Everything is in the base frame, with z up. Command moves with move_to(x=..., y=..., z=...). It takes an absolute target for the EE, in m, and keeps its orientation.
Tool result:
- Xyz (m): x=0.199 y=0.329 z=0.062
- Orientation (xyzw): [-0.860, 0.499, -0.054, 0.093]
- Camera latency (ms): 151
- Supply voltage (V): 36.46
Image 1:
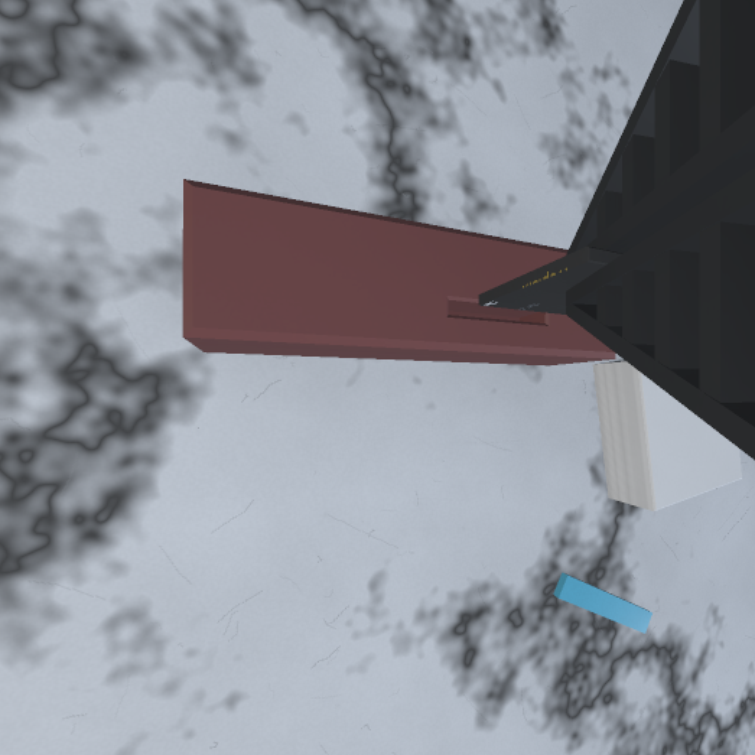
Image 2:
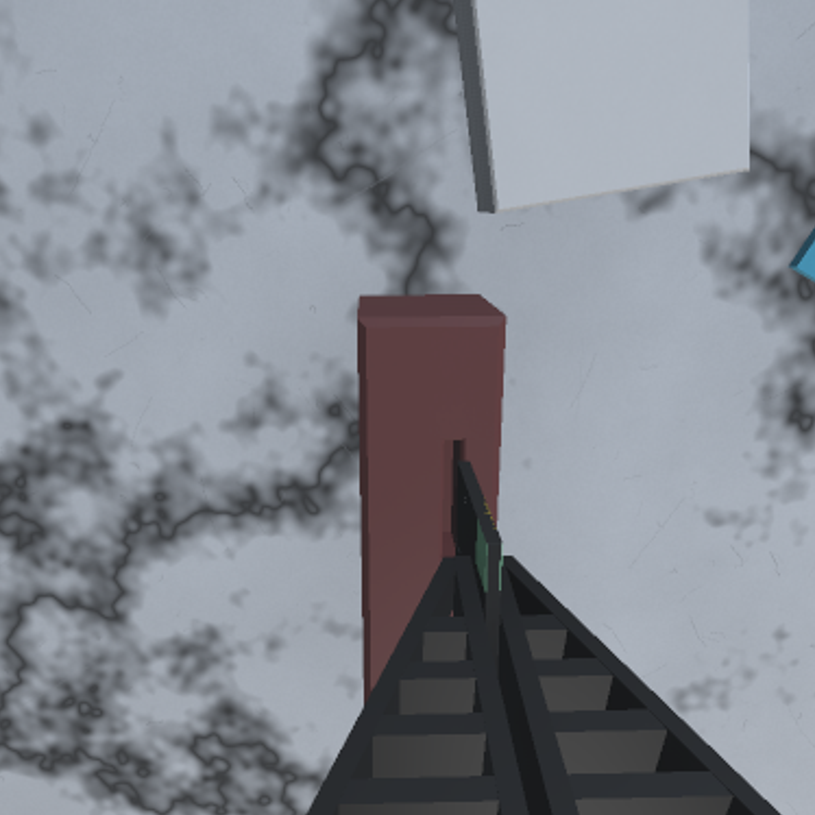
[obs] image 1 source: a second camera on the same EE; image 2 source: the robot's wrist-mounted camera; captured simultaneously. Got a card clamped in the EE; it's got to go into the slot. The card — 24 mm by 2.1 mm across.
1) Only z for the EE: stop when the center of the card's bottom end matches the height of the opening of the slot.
move_to(x=0.199, y=0.329, z=0.051)
